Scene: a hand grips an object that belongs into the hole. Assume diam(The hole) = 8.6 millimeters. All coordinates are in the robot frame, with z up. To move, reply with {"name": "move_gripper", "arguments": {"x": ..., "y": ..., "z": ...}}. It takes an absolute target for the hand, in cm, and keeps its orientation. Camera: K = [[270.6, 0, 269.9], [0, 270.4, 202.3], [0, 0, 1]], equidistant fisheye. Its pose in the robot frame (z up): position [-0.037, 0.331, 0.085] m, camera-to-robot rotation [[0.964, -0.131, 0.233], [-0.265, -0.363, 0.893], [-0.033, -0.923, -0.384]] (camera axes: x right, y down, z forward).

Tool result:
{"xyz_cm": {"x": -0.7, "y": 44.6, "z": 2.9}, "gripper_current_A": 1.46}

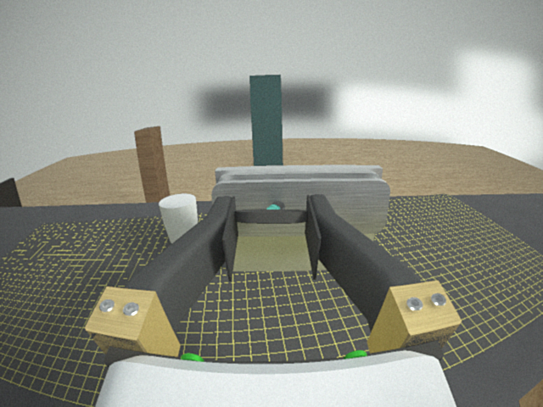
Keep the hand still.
{"name": "move_gripper", "arguments": {"x": -0.7, "y": 44.6, "z": 2.9}}
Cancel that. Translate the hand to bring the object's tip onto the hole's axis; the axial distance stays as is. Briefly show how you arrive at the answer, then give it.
Now at {"x": -0.7, "y": 44.6, "z": 2.9}
Move by {"x": 0.2, "y": -0.1, "z": 0.0}
x: -0.7 + 0.2 = -0.5
y: 44.6 - 0.1 = 44.5
z: 2.9 + 0.0 = 2.9
=> {"name": "move_gripper", "arguments": {"x": -0.5, "y": 44.5, "z": 2.9}}
